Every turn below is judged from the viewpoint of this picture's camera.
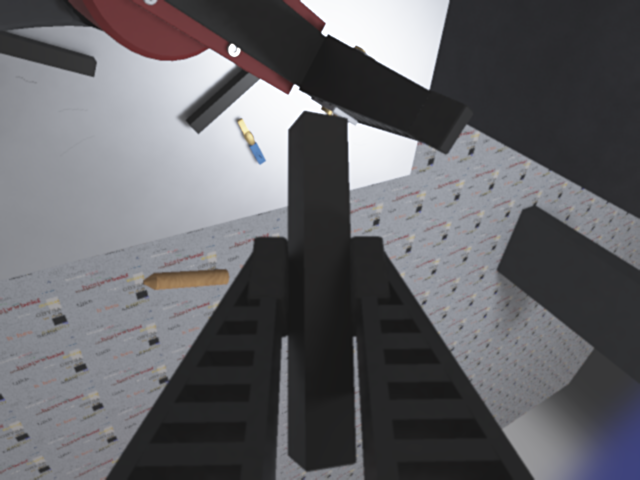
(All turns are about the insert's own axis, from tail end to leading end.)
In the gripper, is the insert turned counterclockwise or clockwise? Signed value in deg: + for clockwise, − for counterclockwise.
23
